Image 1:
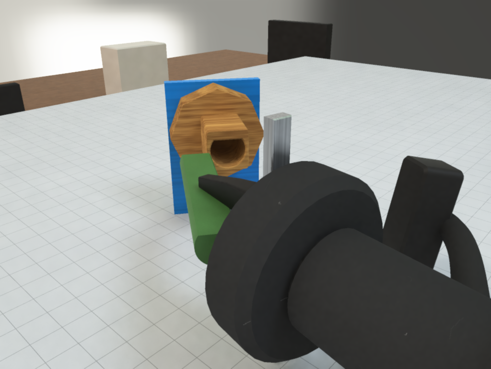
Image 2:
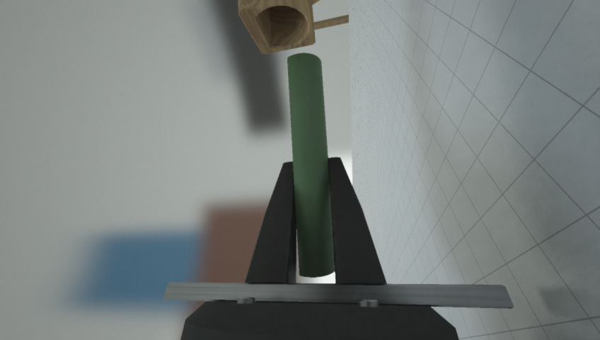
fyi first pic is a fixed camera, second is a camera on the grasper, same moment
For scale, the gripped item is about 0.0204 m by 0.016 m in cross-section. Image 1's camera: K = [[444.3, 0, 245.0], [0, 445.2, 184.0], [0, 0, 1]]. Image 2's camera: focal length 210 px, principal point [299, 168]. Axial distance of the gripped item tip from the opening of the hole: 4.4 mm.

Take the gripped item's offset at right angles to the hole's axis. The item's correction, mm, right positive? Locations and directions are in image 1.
21.7 mm
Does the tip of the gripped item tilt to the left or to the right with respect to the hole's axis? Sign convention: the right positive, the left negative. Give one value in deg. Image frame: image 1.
0
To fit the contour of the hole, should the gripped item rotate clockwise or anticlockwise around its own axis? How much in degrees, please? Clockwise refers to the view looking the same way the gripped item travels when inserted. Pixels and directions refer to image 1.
0 degrees
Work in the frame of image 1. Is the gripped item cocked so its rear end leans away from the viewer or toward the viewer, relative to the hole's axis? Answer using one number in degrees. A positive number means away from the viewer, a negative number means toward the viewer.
-1
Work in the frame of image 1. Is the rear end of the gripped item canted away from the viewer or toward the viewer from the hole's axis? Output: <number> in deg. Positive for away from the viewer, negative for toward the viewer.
-1
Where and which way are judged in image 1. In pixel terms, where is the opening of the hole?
[228, 150]
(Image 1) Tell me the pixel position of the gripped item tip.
[196, 162]
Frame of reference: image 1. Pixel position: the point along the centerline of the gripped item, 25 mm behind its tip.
[200, 177]
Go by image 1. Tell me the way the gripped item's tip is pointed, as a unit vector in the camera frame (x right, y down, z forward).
[-0.19, -0.39, 0.90]
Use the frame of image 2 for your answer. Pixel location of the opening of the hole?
[281, 30]
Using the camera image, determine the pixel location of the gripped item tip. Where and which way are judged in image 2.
[301, 65]
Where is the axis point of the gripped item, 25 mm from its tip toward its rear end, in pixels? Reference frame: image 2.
[304, 112]
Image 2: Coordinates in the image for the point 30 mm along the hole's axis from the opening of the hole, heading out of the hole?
[286, 97]
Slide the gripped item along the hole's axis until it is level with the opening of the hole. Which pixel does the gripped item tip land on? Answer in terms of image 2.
[301, 57]
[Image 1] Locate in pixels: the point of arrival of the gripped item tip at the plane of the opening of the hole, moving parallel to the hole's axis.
[195, 160]
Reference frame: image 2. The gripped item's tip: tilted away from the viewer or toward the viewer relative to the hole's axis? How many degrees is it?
0 degrees
